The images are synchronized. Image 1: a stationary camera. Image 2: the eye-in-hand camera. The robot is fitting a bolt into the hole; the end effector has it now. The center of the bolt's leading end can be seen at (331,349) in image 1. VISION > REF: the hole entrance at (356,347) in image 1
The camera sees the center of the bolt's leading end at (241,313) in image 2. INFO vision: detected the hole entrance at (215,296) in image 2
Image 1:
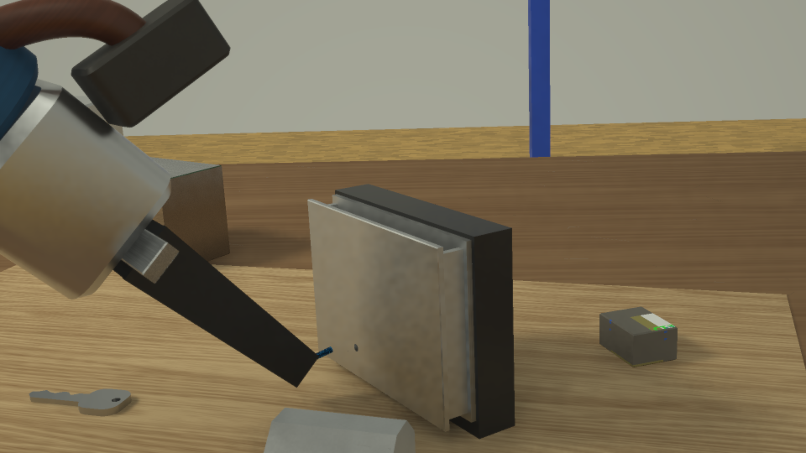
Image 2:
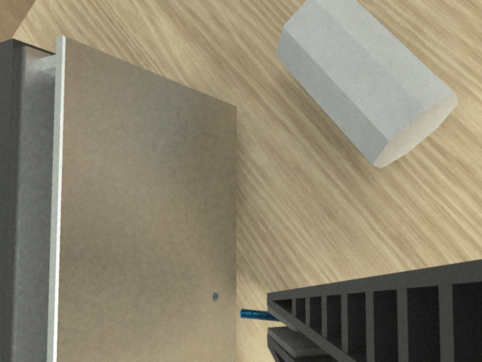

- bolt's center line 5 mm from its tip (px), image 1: (321,353)
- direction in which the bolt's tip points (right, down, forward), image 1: [0.82, -0.34, 0.46]
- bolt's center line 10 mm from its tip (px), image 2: (271,316)
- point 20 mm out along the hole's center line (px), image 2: (269,303)
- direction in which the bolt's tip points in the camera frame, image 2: [-0.94, 0.01, 0.34]
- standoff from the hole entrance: 10.3 mm
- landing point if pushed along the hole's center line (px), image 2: (214,309)
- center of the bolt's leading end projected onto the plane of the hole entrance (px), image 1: (351,343)
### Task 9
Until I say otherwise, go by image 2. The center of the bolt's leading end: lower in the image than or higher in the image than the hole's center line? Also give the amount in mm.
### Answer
4.1 mm lower
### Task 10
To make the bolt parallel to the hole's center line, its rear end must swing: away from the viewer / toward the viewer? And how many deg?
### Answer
9.7 deg toward
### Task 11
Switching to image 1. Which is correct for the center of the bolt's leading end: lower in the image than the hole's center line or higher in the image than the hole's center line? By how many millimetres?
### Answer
2.3 mm higher
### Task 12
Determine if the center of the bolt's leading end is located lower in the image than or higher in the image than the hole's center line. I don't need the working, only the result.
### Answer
higher
